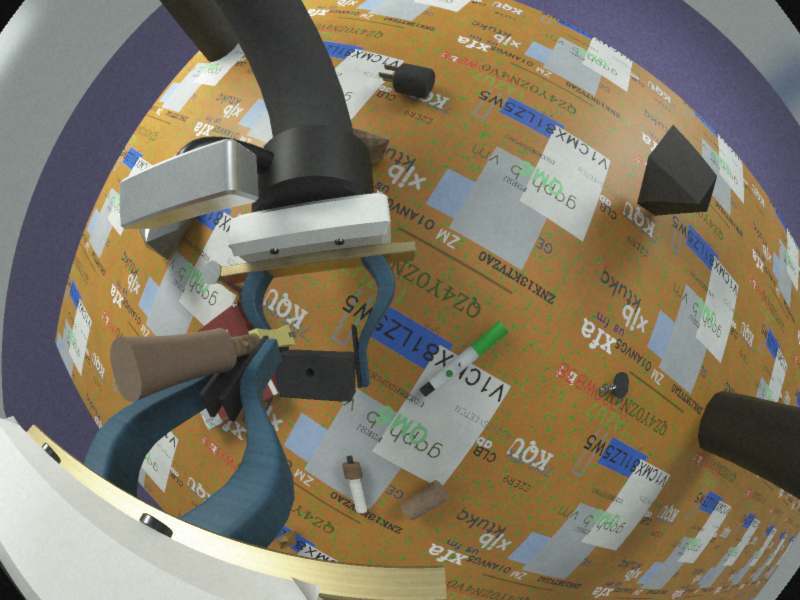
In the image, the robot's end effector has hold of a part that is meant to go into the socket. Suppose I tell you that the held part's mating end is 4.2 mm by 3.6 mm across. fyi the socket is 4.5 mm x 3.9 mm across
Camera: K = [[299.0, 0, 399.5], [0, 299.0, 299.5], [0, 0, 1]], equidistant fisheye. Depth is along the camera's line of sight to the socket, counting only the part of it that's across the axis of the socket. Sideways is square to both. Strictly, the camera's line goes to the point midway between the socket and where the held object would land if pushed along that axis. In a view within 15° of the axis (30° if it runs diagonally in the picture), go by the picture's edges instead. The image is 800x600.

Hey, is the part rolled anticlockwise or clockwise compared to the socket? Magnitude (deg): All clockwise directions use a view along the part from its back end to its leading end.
Anticlockwise, 21°
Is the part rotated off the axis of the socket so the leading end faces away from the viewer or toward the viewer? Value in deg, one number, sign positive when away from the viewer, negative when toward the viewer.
-3
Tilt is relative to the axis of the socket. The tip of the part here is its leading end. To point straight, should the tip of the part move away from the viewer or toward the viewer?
away
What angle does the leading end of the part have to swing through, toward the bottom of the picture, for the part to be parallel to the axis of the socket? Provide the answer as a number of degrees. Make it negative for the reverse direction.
1
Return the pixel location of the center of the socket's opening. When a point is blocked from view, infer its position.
[309, 372]
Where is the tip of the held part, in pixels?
[292, 334]
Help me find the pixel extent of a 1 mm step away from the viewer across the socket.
2.1
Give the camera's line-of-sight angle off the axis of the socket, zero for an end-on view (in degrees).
19°
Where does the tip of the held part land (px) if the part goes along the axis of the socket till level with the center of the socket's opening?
[295, 334]
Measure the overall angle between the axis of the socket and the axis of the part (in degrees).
3°
